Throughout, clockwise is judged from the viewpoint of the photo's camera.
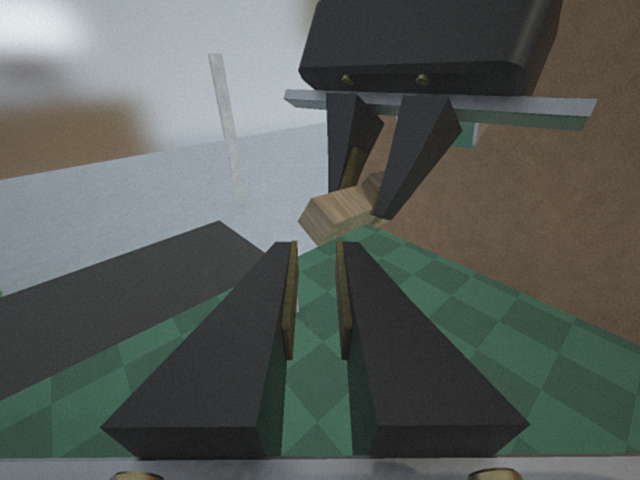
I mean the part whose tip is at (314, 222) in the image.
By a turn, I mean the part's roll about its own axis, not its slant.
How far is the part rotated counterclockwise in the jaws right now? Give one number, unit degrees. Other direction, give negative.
-30
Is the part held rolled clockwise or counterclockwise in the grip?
clockwise
